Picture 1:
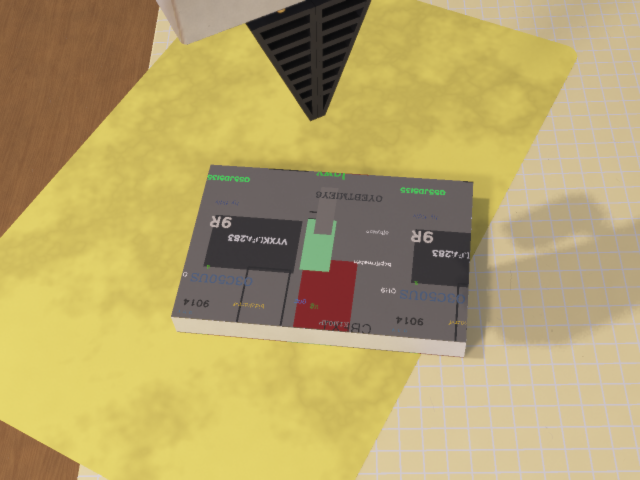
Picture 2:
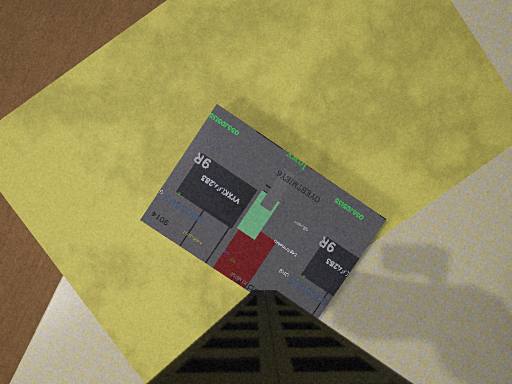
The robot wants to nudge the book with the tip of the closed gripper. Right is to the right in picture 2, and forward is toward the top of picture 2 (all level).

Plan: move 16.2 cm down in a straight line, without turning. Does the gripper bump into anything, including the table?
Yes.
